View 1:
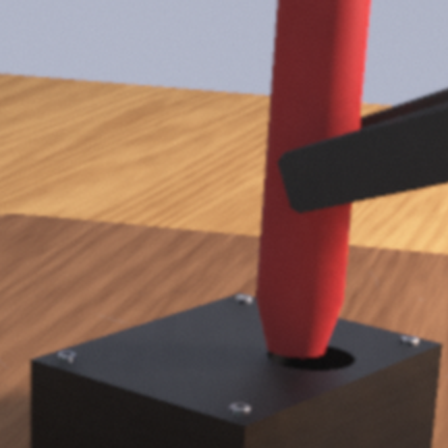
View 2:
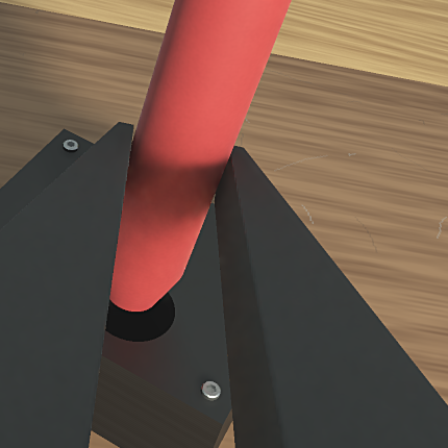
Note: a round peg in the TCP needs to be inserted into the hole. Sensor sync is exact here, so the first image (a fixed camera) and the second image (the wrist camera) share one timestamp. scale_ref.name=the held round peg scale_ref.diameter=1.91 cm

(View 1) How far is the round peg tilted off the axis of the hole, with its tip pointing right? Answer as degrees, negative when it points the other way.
-0.7
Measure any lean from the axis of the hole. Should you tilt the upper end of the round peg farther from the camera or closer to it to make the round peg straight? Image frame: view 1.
closer
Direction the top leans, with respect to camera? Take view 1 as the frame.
Away from the camera.
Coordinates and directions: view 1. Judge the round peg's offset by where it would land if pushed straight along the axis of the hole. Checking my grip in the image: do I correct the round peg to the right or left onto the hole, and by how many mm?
Right, 3.6 mm
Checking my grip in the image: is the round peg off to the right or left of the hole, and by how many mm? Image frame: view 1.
Left, 3.6 mm
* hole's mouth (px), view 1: [310, 356]
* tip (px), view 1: [295, 349]
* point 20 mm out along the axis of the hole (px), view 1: [317, 268]
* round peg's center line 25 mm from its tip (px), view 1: [304, 237]
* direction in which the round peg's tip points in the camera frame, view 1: [-0.04, 0.95, 0.31]
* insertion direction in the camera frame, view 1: [-0.02, 0.93, 0.36]
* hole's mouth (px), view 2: [133, 306]
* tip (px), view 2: [131, 289]
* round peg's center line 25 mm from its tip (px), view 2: [157, 214]
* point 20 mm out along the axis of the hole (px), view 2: [149, 246]
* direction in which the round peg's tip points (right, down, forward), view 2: [-0.23, 0.75, 0.62]
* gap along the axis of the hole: 1.5 mm
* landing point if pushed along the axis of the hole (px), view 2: [130, 293]
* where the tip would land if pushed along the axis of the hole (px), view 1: [294, 356]
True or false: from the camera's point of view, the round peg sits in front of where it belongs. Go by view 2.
False
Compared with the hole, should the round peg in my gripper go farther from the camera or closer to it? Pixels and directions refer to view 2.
It should go closer to the camera.
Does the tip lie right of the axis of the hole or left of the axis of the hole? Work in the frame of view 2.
left
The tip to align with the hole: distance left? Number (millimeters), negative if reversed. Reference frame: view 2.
-1.3
